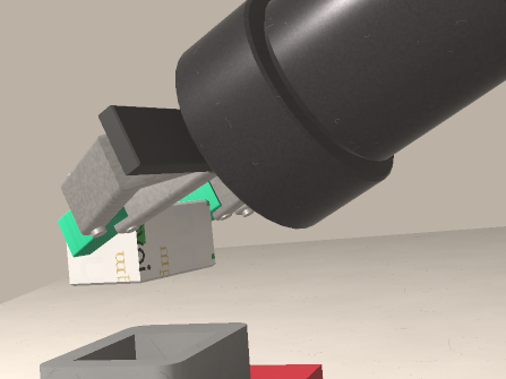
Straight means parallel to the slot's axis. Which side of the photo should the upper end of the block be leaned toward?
The right.

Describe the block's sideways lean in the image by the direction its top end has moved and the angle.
Left, 2°
